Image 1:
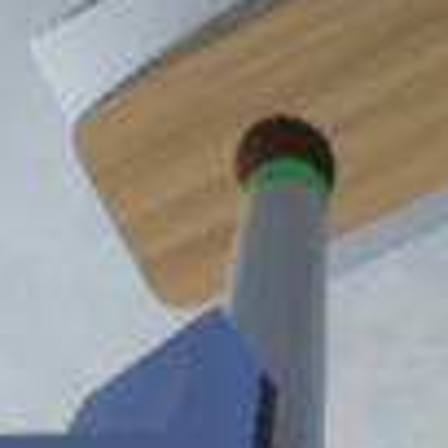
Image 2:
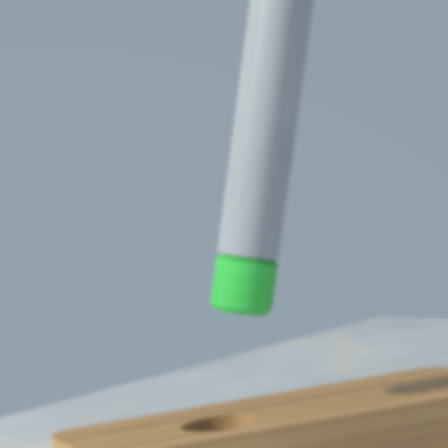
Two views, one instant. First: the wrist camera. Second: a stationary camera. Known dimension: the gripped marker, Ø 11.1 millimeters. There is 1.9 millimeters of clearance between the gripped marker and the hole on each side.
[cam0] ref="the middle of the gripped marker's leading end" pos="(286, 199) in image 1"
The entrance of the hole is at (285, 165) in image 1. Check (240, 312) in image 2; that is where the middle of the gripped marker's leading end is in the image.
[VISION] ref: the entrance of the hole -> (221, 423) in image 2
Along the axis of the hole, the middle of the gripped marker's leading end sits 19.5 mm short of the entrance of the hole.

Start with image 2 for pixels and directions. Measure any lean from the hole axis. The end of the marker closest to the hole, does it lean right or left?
It leans left.
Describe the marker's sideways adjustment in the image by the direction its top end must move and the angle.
Left, 13°
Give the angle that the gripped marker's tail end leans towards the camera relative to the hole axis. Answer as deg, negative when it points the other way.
-3
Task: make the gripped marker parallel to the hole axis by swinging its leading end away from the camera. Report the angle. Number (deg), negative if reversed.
+3
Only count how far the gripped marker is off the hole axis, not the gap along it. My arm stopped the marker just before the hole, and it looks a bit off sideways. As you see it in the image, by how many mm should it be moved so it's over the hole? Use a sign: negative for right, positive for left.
+5 mm
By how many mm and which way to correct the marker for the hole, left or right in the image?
5 mm left
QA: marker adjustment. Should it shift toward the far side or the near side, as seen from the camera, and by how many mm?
Near side, 2 mm
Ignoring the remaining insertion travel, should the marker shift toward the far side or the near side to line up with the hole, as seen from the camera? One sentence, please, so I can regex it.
It should shift toward the near side.
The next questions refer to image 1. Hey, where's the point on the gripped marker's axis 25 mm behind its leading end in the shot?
(279, 260)
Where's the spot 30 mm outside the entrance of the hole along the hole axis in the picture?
(225, 246)
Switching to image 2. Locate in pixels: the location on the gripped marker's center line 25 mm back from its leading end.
(259, 171)
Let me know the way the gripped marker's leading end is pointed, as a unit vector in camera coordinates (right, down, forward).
[-0.11, 0.96, 0.27]
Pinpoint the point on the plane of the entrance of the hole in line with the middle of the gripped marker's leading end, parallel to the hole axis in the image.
(250, 418)
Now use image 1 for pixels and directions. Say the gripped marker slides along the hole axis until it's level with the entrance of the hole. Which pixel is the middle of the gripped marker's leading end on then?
(320, 150)
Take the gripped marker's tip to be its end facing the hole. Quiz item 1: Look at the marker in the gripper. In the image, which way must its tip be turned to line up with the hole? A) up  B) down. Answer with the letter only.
A
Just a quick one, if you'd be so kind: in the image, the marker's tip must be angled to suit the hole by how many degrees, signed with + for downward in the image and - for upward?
-5°
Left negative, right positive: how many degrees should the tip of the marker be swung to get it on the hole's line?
13°
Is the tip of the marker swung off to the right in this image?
No.
